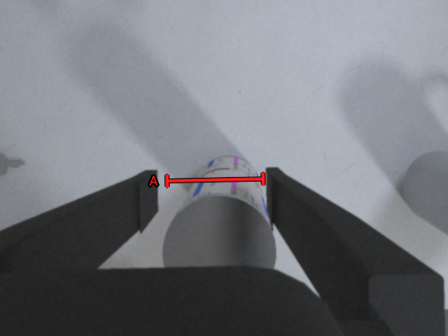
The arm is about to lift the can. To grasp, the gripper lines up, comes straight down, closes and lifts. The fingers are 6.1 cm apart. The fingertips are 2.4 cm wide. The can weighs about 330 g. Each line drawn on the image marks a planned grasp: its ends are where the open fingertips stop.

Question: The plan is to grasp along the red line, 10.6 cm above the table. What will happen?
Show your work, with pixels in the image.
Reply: Open fingertips: (167, 180) and (263, 178)
Way in: clear.
The fingers overlap it by 1.6 cm from their tips.
They meet a corner or a slope.
That's too steep for friction to hold.
Answer: It slips out as the fingers close.
